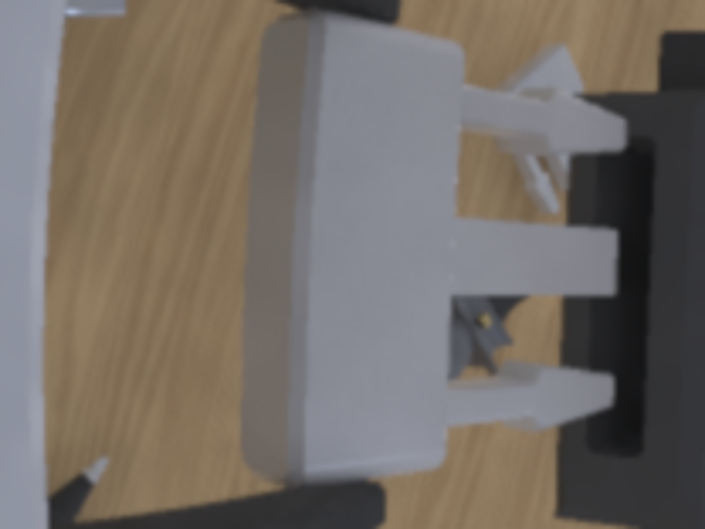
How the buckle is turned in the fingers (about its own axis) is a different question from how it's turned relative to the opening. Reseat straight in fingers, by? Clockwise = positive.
-2.8°

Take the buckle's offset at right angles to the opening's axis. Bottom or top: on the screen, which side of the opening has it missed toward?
top

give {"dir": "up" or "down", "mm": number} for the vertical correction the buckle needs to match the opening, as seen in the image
{"dir": "down", "mm": 3.7}

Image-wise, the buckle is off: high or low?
High

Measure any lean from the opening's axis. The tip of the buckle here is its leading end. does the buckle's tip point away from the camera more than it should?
no

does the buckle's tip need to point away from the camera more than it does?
yes

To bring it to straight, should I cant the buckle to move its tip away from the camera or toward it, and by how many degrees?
Tip away from the camera, 14.3°

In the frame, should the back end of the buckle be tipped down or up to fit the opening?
up

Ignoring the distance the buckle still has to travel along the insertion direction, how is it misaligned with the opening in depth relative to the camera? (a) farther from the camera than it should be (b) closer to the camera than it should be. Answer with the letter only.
a
